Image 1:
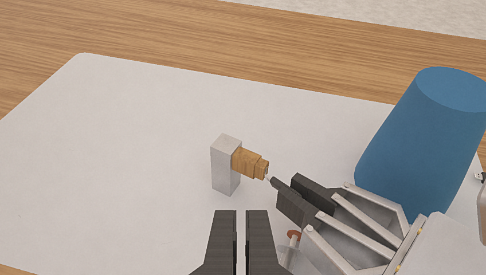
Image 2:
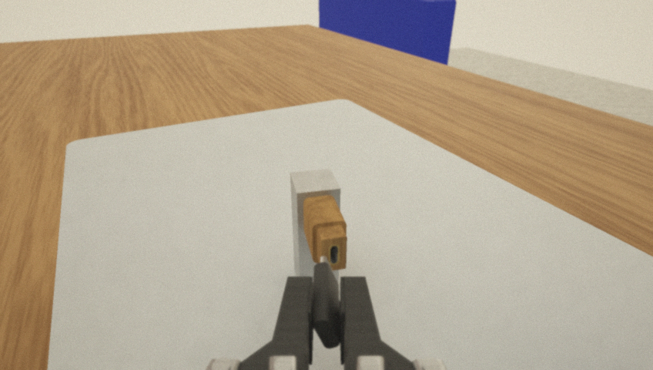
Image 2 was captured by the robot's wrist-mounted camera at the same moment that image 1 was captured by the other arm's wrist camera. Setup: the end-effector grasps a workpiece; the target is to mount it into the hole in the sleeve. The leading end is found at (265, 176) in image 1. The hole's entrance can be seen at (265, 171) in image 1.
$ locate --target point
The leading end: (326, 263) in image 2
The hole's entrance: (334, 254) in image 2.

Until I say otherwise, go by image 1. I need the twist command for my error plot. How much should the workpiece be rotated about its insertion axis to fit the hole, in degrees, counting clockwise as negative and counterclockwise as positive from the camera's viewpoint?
-22°
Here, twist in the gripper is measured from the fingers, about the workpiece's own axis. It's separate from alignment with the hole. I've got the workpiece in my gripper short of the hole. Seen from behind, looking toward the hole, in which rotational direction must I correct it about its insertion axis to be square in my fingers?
Clockwise
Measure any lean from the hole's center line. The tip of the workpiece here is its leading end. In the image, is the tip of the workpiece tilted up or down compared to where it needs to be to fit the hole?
up
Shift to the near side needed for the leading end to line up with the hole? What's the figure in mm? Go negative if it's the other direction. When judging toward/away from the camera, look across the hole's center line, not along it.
-0.4
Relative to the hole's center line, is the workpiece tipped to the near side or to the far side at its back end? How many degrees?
Near side, 9°
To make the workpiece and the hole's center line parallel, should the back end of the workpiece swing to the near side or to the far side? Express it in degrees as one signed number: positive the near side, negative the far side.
-9
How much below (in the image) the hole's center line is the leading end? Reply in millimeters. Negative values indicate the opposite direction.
+4.2
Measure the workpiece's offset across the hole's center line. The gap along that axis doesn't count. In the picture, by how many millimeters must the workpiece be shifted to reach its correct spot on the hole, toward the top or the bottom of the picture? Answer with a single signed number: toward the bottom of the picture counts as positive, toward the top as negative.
-4.2 mm
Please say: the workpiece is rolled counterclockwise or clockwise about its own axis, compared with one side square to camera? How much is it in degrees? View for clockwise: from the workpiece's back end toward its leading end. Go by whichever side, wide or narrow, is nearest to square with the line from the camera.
Unclear from this view: probably between 44° clockwise and 3° counterclockwise. A closer look or another angle would help.
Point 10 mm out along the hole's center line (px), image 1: (276, 175)
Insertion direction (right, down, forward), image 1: [-0.87, -0.36, 0.34]
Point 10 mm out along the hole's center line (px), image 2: (340, 271)
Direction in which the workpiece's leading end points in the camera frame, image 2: [0.00, -0.45, 0.89]
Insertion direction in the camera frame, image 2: [-0.22, -0.47, 0.86]
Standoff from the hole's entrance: 2.0 mm
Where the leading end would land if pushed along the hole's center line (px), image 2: (325, 260)
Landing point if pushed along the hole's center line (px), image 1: (263, 175)
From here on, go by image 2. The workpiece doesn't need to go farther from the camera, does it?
No, it doesn't.
